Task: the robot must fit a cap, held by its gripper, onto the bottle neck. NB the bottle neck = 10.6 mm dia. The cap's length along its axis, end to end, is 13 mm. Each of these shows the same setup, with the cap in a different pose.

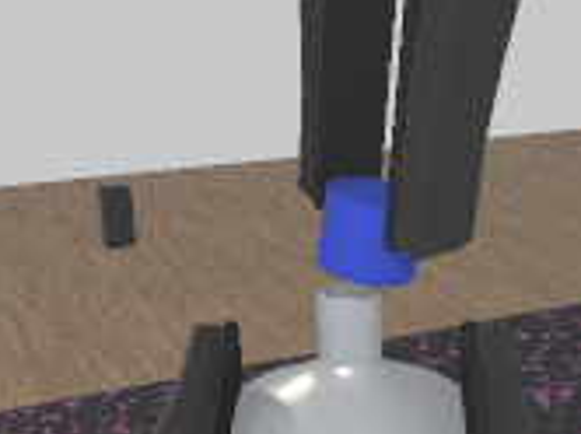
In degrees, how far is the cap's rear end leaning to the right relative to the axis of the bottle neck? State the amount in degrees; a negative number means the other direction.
10
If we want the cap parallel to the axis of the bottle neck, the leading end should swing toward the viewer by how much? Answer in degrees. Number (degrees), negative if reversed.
4
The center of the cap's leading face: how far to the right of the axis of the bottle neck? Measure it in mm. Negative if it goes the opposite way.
2.8
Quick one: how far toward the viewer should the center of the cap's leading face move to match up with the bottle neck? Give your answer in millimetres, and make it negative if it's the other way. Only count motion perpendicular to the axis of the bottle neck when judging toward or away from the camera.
1.8
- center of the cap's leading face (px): (365, 268)
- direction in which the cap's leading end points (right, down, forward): [-0.18, 0.90, 0.40]

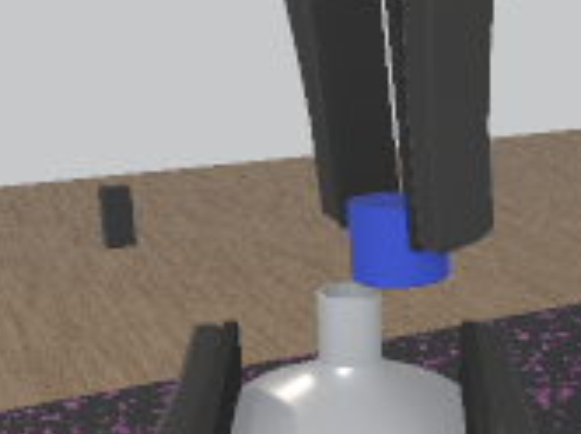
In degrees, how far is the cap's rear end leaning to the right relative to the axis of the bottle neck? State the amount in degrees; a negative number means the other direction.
-2
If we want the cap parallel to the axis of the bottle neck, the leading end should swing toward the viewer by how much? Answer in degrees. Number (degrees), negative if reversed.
-3
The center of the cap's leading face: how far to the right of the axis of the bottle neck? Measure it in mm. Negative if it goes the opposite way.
8.6
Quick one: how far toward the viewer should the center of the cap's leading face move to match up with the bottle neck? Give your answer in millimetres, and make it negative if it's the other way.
6.2
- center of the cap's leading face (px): (400, 276)
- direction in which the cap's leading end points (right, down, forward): [0.04, 0.95, 0.30]

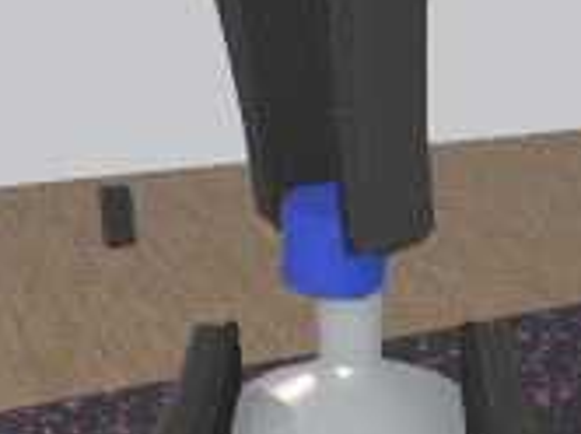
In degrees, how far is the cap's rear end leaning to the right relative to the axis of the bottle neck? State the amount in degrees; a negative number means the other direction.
4
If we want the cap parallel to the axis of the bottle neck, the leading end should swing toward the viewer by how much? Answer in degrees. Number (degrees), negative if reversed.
7
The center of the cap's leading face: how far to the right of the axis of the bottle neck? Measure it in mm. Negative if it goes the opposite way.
-2.7
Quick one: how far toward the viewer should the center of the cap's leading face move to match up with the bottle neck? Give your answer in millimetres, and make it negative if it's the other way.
-2.6
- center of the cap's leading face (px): (332, 278)
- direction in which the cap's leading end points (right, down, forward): [-0.07, 0.89, 0.44]

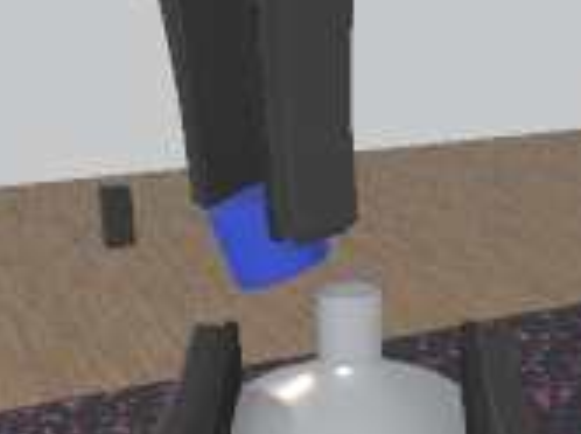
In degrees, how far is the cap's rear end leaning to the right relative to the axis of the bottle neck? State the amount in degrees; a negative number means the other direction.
-20
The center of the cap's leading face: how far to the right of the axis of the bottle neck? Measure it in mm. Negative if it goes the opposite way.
-10.7
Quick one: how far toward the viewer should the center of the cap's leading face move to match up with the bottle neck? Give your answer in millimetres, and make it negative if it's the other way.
3.9
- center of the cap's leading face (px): (283, 268)
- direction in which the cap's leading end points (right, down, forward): [0.34, 0.88, 0.33]

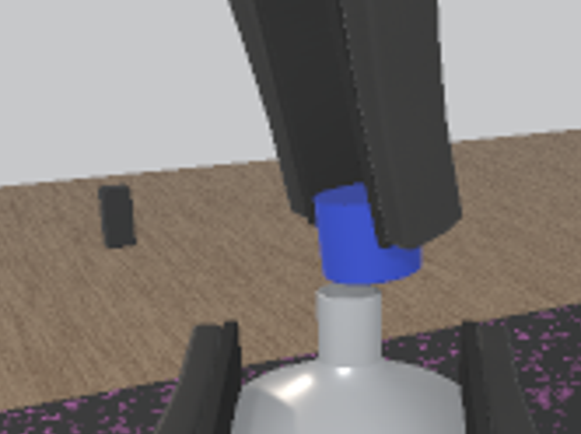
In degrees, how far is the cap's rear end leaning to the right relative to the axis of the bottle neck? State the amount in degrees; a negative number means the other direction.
-6
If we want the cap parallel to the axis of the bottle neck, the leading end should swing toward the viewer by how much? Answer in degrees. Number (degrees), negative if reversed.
0
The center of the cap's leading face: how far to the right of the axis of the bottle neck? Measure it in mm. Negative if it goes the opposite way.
4.0
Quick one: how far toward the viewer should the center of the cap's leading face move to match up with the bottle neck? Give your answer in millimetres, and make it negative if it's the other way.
4.3
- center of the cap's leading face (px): (372, 270)
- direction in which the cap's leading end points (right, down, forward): [0.10, 0.93, 0.34]

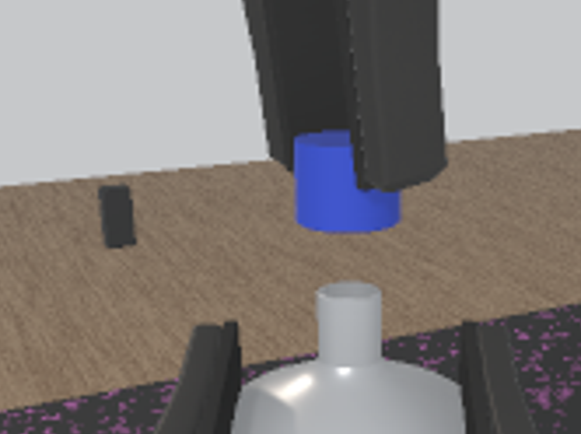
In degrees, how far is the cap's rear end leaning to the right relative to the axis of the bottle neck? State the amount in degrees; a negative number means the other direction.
0
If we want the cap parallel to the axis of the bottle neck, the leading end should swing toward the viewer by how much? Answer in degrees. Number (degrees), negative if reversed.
0
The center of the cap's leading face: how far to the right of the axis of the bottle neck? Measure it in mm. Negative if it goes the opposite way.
0.0
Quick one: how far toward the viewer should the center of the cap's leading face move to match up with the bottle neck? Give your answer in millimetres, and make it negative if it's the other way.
0.0
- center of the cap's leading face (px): (348, 221)
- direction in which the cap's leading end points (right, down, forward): [0.00, 0.94, 0.34]

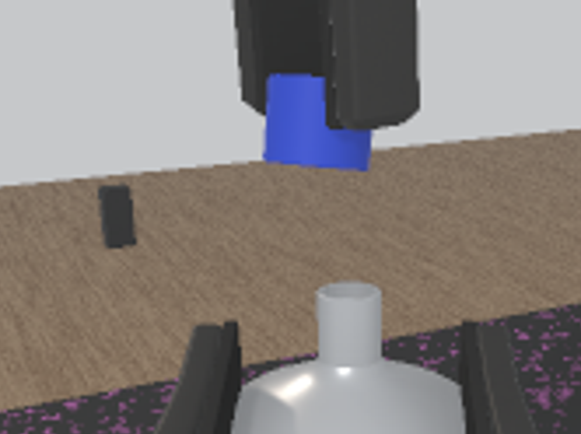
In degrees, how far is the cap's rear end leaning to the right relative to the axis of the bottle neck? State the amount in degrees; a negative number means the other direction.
6
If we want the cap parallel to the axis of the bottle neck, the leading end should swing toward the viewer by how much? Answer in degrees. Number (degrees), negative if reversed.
-9
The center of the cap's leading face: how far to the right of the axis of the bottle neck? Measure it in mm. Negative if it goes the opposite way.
-5.0
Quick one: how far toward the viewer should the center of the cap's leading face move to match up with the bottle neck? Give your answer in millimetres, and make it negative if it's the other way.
0.3
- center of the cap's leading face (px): (315, 166)
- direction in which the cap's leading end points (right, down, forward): [-0.09, 0.98, 0.18]
